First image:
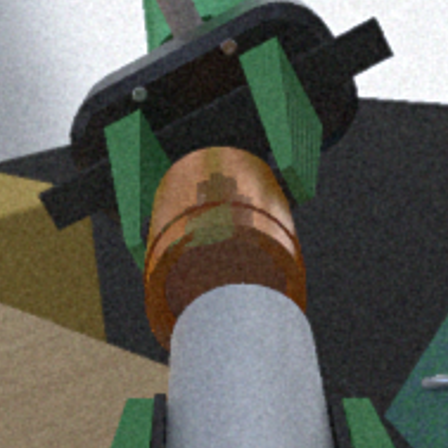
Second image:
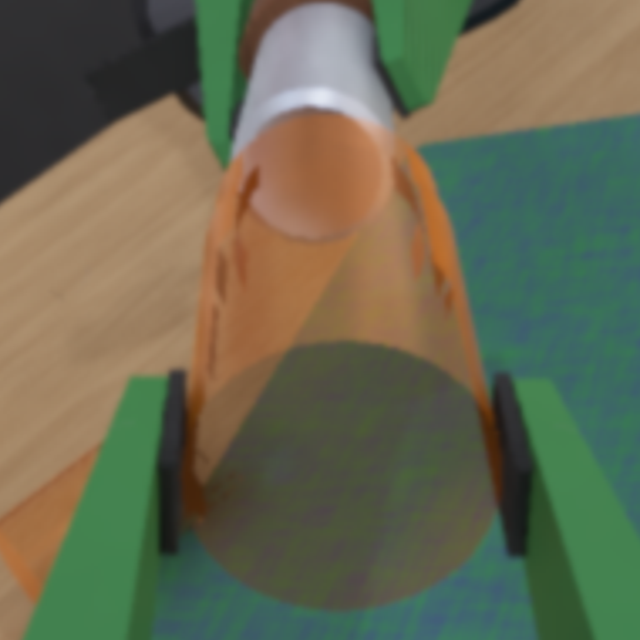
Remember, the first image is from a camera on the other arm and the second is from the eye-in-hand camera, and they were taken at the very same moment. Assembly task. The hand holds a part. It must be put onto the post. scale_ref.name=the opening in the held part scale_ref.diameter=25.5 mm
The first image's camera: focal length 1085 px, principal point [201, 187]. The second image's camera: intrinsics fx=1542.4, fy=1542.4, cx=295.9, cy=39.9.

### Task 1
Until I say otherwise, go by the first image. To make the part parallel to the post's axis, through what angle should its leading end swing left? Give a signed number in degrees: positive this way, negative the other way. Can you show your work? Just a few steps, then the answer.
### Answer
Leading end at [226, 301]
50 mm back along its center line: [221, 225]
If it were straight, that would be at [221, 203]
The difference has a component of 1.8 px left
At about 4.19 px/mm, that's 1.8 / 4.19 = 0.4 mm
Its back end leans asin(0.4 / 50) = 0° that way
So: 0
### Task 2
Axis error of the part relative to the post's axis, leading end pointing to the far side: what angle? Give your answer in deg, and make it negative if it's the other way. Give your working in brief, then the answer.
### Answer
Leading end at [226, 301]
50 mm back along its center line: [221, 225]
If it were straight, that would be at [221, 203]
The difference has a component of 21.2 px to the far side
At about 3.85 px/mm, that's 21.2 / 3.85 = 5.5 mm
Its back end leans asin(5.5 / 50) = 6° that way, so its leading end points to the near side
So: -6
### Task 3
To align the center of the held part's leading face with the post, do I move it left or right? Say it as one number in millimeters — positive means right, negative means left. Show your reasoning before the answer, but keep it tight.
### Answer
Leading end at [226, 301], post at [241, 342]
Gap along the axis ≈ 18.4 mm
Pushed straight on, it lands at [228, 348]
Its miss has a component of 13.7 px left
Scale that way ≈ 5.58 px/mm
Offset = 13.7 / 5.58 = 2.5 mm
So: +2.5
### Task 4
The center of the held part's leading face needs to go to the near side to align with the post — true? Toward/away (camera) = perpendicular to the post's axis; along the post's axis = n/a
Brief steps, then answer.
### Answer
The first image: leading end at [226, 301], post at [241, 342]
The second image: leading end at [327, 216], post at [312, 171]
Let g be the gap along the axis, d the offset away from the first image's camera, and s the offset to the right in the first image
s ≈ -2.5 mm
In the first image it looks 8.1 mm out along the axis: 0.5 g - 0.87 d - 0.01 s = 8.1
In the second image it looks 6.1 mm out along the axis: 0.34 g + 0.82 d + 0.46 s = 6.1
Solving: g = 18.3 mm, d = 1.2 mm
So: yes
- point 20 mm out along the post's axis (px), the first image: [238, 291]
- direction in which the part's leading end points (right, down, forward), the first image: [0.00, 0.26, -0.96]
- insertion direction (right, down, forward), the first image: [0.00, 0.37, -0.93]
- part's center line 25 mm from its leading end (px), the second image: [332, 306]
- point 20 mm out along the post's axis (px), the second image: [307, 219]
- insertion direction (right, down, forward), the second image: [0.05, -0.25, 0.97]
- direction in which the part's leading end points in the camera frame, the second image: [-0.01, -0.35, 0.94]
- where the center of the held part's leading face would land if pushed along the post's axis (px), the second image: [330, 172]
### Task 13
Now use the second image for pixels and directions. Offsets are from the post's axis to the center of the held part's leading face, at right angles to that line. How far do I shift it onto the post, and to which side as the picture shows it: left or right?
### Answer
2.7 mm to the left
